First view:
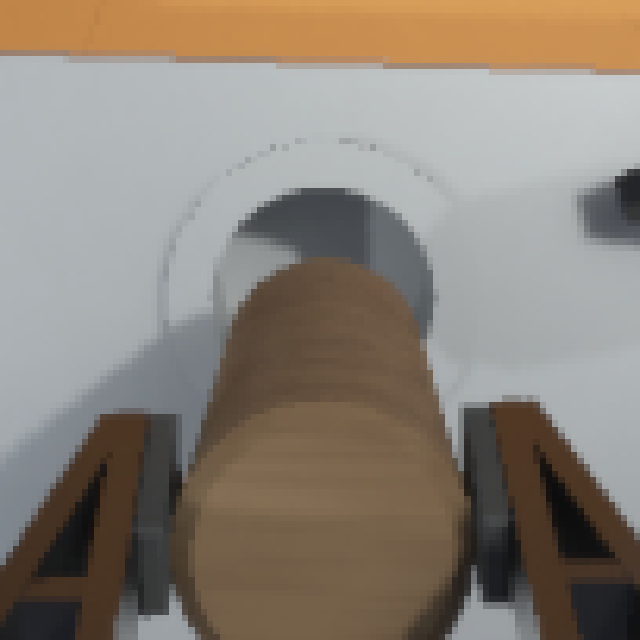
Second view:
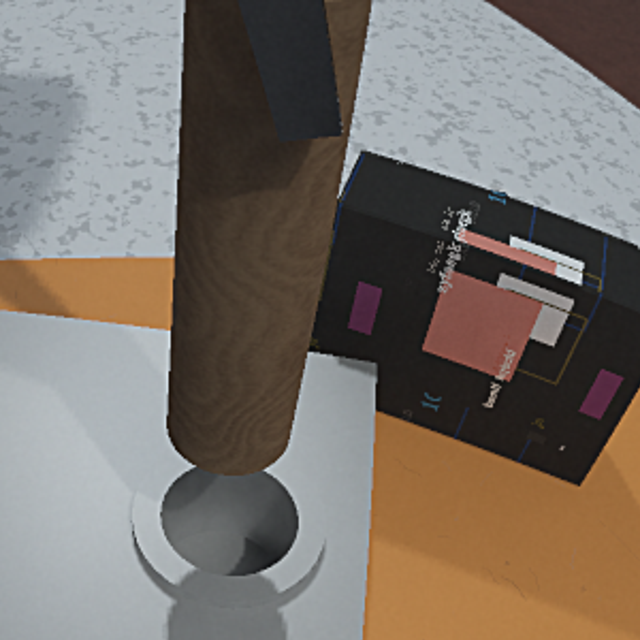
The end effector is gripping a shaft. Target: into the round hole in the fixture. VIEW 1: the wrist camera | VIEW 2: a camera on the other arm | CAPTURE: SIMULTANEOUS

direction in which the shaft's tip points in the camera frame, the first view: [-0.01, -0.08, 1.00]
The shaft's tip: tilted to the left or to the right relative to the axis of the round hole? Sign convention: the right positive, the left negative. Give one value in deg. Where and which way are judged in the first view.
0.5
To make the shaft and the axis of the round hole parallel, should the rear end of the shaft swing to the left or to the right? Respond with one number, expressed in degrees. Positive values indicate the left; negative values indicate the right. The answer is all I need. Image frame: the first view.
-0.5
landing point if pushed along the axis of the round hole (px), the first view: [323, 318]
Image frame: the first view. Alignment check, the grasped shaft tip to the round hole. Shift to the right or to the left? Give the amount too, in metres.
0.0000 m
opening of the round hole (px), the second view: [229, 516]
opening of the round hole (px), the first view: [323, 298]
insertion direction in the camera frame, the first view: [-0.02, -0.08, 1.00]
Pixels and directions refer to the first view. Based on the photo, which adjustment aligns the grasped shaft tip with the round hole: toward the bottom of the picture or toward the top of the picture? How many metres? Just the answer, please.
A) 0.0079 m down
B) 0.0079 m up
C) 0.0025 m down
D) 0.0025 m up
D
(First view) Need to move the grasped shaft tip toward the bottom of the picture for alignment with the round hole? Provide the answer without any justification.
no
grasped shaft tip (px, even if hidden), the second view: [227, 432]
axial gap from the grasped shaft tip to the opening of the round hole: 0.0248 m
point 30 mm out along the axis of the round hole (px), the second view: [245, 414]
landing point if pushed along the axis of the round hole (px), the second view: [216, 514]
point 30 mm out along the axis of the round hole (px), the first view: [325, 337]
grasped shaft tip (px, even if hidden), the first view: [324, 353]
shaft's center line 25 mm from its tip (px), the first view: [324, 395]
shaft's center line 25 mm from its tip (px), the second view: [241, 326]
